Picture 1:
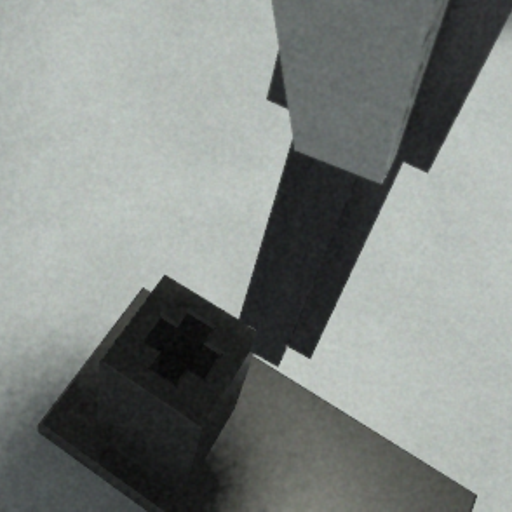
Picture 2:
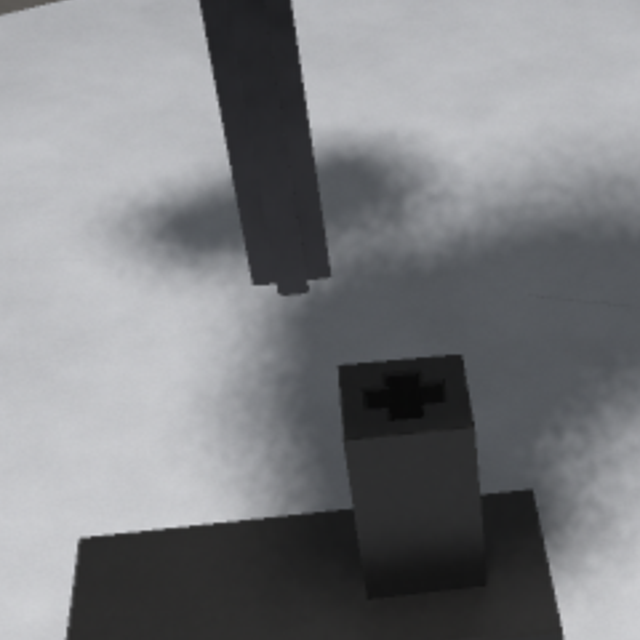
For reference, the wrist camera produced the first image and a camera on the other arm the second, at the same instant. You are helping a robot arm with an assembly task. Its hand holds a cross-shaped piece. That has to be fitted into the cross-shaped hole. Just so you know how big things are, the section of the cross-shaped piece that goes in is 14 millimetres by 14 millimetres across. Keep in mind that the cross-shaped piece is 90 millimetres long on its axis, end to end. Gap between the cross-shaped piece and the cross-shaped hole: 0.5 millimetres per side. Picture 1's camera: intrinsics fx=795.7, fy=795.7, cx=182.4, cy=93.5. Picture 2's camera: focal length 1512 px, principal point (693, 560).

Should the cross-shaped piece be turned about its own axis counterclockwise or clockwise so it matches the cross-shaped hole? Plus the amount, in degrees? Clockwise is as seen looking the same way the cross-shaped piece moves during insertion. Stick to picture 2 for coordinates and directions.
clockwise, 3 deg
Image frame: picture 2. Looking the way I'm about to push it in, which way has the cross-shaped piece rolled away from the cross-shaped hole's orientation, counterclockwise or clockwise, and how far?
Counterclockwise, 3°.
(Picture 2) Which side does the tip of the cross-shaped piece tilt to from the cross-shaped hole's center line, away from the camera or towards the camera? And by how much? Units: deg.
0 deg
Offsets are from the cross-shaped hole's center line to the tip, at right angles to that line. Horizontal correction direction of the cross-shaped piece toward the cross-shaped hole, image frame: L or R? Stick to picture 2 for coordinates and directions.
R
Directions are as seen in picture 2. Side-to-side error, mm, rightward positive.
-17.6 mm
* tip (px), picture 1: (279, 329)
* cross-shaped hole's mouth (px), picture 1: (182, 346)
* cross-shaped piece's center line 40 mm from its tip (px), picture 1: (329, 197)
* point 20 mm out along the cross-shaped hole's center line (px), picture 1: (191, 299)
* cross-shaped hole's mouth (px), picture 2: (404, 394)
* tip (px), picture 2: (291, 276)
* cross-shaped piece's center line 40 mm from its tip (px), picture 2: (256, 66)
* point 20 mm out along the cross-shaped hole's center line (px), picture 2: (394, 307)
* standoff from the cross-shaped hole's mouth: 28.2 mm
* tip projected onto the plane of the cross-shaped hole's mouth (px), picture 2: (312, 402)
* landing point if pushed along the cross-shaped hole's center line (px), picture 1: (254, 394)
